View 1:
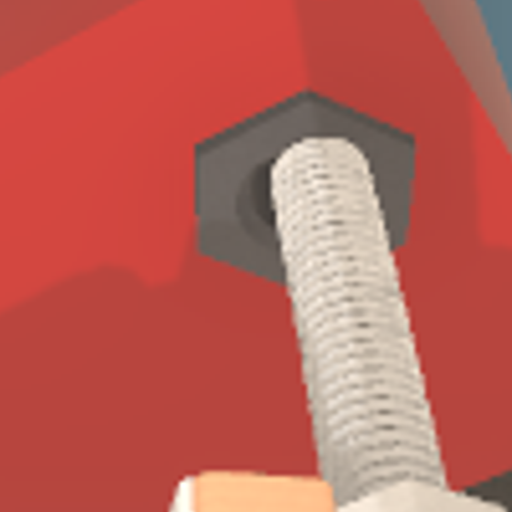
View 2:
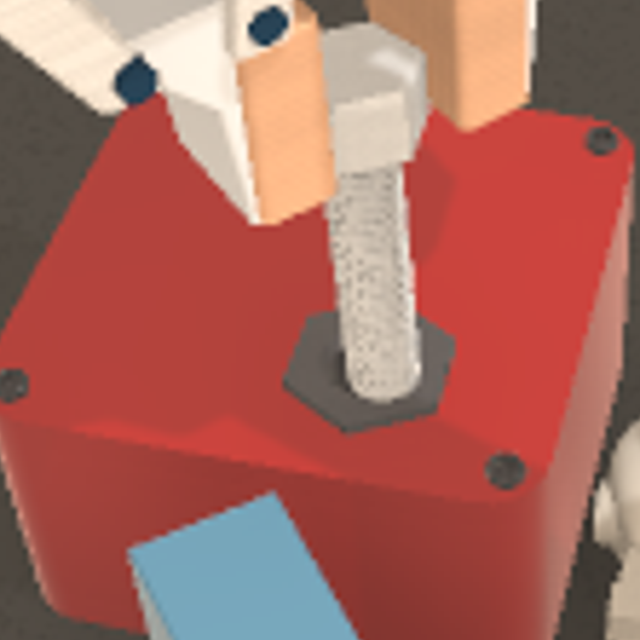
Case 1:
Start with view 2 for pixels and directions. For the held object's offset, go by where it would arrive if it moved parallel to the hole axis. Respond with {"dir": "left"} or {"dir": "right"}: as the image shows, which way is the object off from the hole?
{"dir": "right"}
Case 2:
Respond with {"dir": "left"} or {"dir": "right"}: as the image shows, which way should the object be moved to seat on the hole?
{"dir": "left"}
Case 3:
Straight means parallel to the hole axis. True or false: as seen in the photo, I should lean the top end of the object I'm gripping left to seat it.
False
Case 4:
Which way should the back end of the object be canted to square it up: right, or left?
It should be canted right.
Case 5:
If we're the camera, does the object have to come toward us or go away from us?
away from us
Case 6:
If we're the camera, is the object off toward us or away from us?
toward us
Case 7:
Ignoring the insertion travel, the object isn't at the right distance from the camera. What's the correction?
Move it farther from the camera.
